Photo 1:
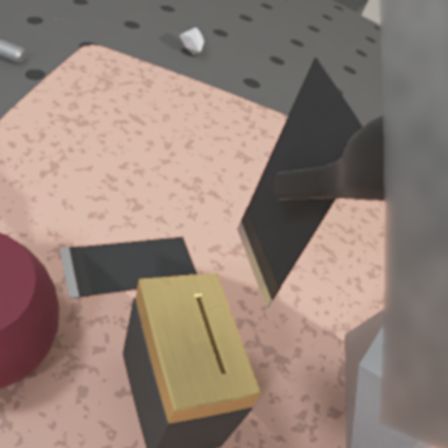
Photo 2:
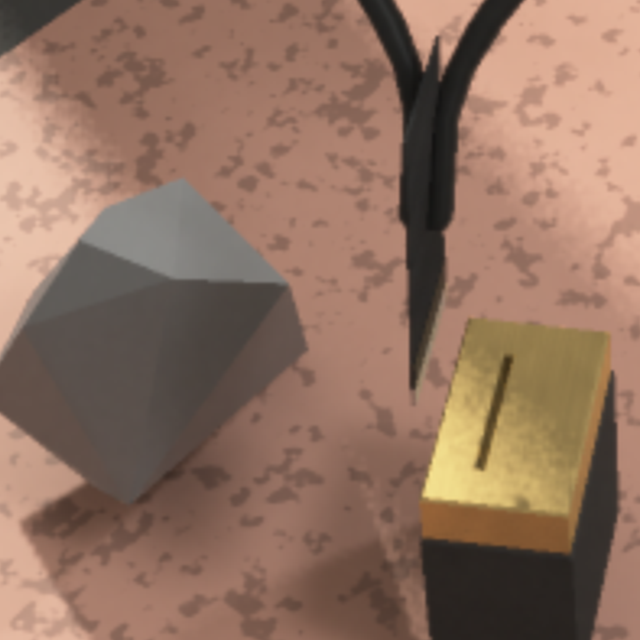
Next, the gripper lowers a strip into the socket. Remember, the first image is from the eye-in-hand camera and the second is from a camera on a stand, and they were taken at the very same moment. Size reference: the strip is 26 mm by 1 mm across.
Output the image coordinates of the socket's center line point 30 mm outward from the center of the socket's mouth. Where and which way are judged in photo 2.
(485, 293)

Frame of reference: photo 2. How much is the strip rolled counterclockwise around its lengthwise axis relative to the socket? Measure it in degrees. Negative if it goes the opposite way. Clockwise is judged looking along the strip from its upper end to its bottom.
0

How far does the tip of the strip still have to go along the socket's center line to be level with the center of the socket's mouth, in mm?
22.0 mm

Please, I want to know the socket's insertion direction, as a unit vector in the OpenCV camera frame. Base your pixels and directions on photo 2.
[-0.01, 0.69, 0.72]

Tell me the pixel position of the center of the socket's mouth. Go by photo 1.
(210, 332)

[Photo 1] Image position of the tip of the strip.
(252, 266)

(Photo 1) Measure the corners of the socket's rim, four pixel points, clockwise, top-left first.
(195, 295), (200, 295), (226, 372), (221, 373)

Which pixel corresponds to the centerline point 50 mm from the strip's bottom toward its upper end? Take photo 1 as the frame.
(324, 127)

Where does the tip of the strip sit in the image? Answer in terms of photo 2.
(429, 350)

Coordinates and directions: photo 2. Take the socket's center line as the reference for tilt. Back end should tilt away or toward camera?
toward

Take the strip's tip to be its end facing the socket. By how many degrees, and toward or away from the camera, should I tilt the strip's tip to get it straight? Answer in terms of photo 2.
2 degrees, away from the camera.

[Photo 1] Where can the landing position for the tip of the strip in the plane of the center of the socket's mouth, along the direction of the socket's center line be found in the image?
(230, 309)

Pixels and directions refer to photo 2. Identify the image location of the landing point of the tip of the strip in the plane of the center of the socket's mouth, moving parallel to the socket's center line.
(437, 435)

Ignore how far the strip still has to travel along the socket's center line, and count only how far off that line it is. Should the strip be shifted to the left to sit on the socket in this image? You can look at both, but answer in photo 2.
No

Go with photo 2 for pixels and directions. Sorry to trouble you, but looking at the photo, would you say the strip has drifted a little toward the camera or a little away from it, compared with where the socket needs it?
toward

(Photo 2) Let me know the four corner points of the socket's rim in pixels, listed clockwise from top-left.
(503, 353), (512, 354), (484, 469), (474, 468)

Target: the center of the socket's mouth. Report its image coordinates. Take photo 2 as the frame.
(494, 410)

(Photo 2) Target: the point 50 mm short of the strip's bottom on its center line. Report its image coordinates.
(422, 128)

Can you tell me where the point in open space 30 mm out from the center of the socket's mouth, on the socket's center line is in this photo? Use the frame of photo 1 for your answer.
(239, 272)
